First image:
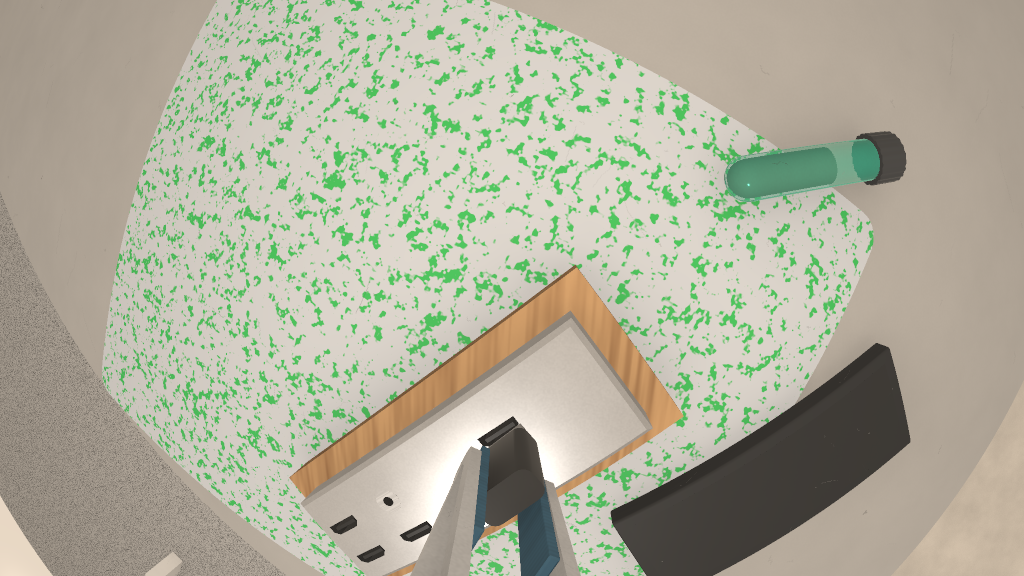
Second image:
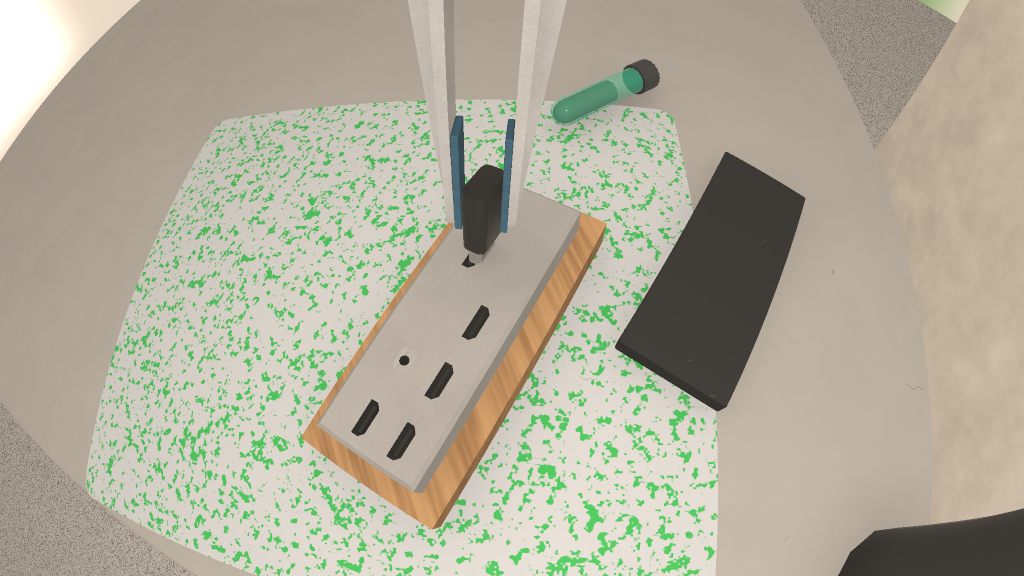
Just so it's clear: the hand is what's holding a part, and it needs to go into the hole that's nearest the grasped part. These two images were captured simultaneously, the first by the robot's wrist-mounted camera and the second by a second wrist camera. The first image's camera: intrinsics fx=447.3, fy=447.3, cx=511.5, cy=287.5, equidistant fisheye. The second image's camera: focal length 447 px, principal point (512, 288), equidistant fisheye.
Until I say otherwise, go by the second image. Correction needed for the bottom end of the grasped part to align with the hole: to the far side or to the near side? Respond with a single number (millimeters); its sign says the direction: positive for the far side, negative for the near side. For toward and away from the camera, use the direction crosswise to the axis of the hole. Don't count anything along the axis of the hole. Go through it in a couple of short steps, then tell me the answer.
The second image: leading end at (483, 251), hole at (476, 253)
The first image: leading end at (507, 441), hole at (499, 433)
Let g be the gap along the axis, d the offset away from the second image's camera, and s the offset to the right in the second image
s ≈ 2.9 mm
In the second image it looks 0.1 mm out along the axis: 0.53 g + 0.85 d - 0.01 s = 0.1
In the first image it looks 1.6 mm out along the axis: 0.43 g - 0.9 d - 0.08 s = 1.6
Solving: g = 2.0 mm, d = -1.1 mm
Final answer: 1.1

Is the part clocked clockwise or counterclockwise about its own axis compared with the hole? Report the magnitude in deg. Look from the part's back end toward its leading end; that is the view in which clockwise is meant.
2° counterclockwise

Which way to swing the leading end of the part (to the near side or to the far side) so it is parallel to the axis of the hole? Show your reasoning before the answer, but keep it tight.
If it were straight, the part would be seen about 32° from end-on
It's seen about 38° from end-on
Its back end leans 38 - 32 = 6° to the far side, so its leading end points to the near side
Final answer: far side

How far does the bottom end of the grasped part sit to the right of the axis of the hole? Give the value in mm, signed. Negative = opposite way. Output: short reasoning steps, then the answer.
Leading end at (483, 251), hole at (476, 253)
Gap along the axis ≈ 2.0 mm
Pushed straight in, it lands at (483, 254)
Its miss has a component of 7.4 px right
Scale that way ≈ 2.53 px/mm
Offset = 7.4 / 2.53 = 2.9 mm
Final answer: 2.9
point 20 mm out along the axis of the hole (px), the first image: (489, 463)
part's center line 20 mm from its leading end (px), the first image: (507, 468)
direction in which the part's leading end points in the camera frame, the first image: [-0.02, -0.03, 1.00]
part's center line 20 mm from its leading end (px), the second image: (483, 217)
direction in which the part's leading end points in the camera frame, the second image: [-0.06, 0.55, 0.83]
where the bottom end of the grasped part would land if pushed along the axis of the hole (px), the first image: (508, 438)

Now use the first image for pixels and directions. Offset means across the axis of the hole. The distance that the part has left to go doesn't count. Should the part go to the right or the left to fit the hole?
It should go to the left.

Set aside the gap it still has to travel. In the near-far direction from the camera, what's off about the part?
It's too far from the camera.

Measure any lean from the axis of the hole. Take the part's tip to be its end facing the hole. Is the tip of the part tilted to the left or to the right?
The tip is tilted to the left.

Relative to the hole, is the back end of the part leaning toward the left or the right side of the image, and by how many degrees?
Toward the right side, 6 degrees
